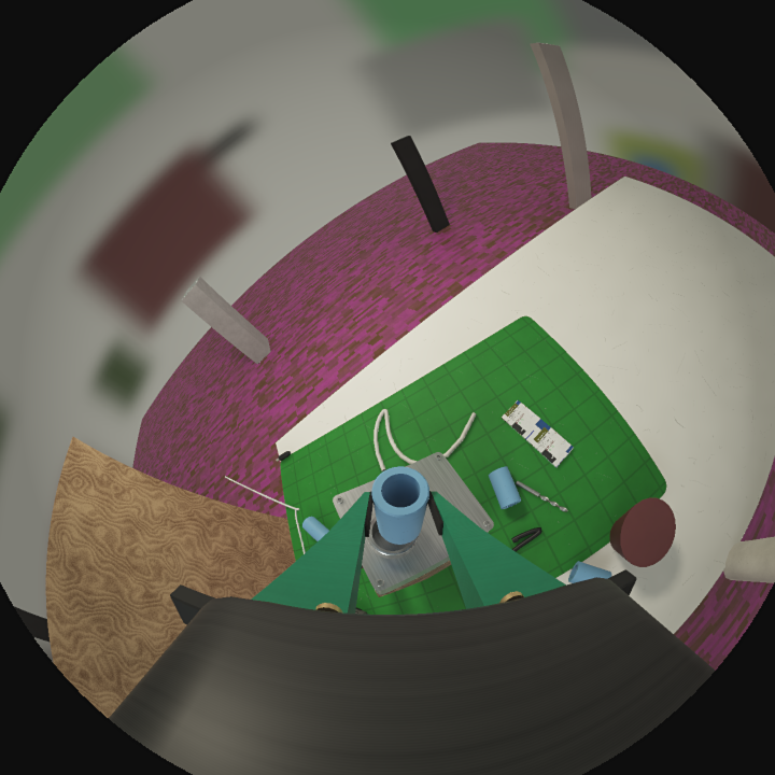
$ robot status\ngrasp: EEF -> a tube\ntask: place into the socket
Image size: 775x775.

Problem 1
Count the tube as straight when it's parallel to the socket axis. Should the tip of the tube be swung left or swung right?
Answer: It should be swung left.
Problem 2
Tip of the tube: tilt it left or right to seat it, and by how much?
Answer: Left by 2°
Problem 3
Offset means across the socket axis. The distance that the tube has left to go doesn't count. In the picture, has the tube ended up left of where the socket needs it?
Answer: No
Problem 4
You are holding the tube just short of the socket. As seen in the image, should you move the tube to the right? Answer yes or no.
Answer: No
